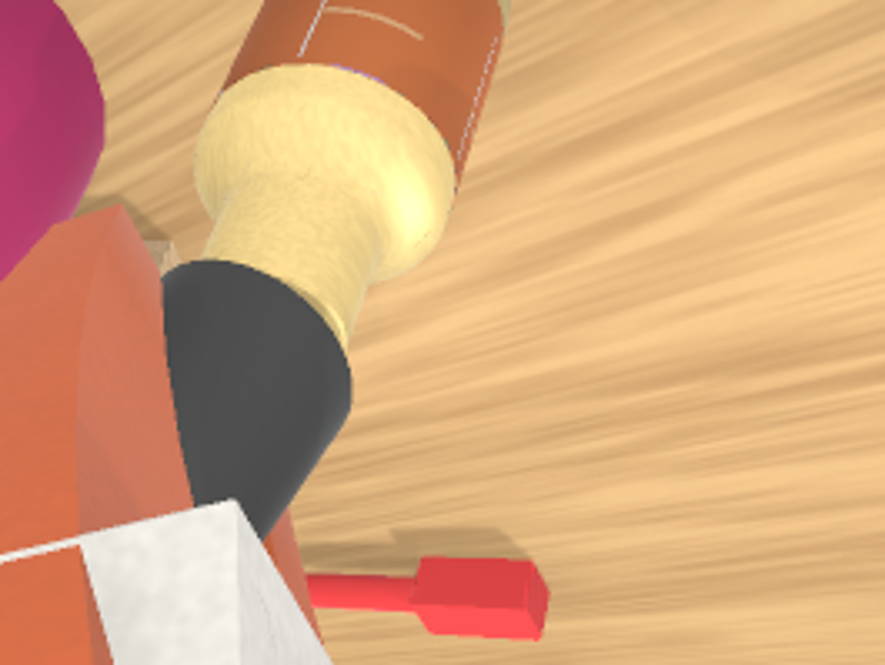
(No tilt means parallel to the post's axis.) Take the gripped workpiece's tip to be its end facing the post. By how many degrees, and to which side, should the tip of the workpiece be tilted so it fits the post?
12.5° to the left

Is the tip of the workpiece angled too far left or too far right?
Too far right

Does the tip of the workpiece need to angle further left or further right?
Further left

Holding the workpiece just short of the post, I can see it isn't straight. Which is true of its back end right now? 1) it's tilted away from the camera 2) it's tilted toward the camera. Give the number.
2
